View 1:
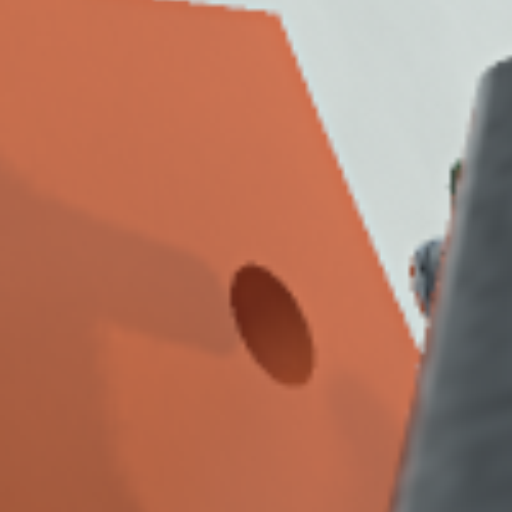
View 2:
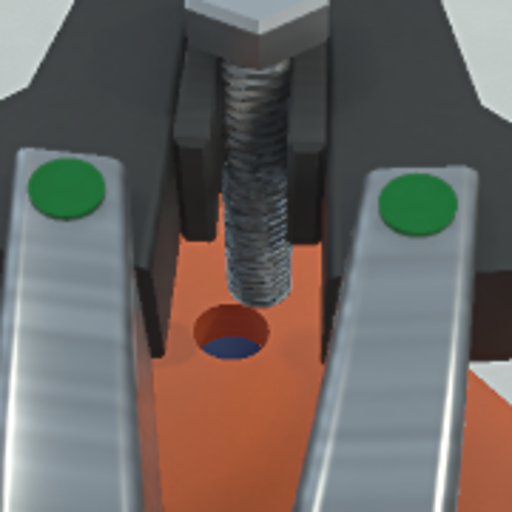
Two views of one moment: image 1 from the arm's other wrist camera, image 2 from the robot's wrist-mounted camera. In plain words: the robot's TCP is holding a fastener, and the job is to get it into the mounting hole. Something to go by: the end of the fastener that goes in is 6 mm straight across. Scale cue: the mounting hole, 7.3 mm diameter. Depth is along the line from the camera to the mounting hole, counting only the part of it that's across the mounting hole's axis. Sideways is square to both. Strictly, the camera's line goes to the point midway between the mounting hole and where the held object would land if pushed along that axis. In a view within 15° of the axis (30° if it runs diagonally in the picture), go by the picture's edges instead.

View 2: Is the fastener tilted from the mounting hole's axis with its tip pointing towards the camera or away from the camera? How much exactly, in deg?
away, 6 degrees
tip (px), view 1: (439, 293)
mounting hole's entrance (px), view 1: (273, 325)
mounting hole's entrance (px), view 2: (231, 331)
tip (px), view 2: (259, 285)
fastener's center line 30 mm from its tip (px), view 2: (256, 83)
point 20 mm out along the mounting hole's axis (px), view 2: (227, 208)
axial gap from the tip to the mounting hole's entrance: 8.6 mm
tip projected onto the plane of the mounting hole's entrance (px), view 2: (259, 332)
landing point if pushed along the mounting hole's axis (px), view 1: (303, 347)
